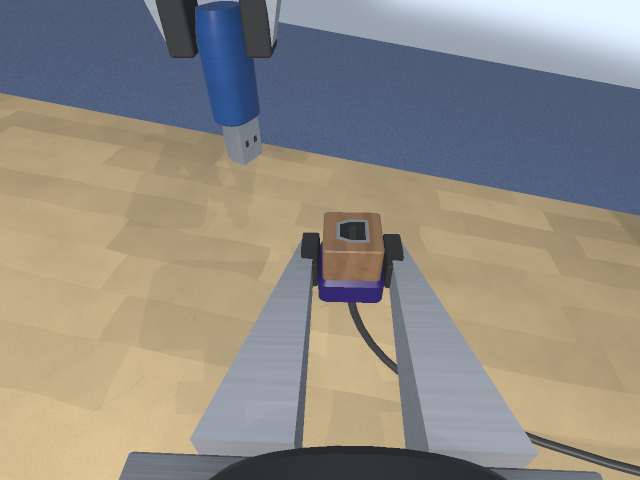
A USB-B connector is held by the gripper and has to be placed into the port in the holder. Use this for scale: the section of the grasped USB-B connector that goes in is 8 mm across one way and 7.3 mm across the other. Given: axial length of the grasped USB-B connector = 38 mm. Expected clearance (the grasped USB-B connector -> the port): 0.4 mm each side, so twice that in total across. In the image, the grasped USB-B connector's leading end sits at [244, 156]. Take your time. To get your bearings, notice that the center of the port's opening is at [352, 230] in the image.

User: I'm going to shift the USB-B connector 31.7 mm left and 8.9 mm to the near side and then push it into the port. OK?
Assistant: Not yet. That move goes the wrong way. Turn the USB-B connector 29° counterclockwise, as seen from its rear end. Move the USB-B connector 31.7 mm right and 8.9 mm to the near side. Then slide it straight in.
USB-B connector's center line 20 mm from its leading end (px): [232, 86]
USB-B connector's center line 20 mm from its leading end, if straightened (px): [232, 86]
